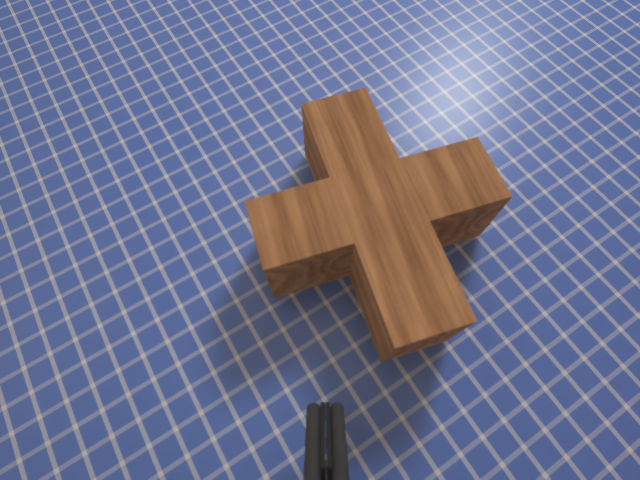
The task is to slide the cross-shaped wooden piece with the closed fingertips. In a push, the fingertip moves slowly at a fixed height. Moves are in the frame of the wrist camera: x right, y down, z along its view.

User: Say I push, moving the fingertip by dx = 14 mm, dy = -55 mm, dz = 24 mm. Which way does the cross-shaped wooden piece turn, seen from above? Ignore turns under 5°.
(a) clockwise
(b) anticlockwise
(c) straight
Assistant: c
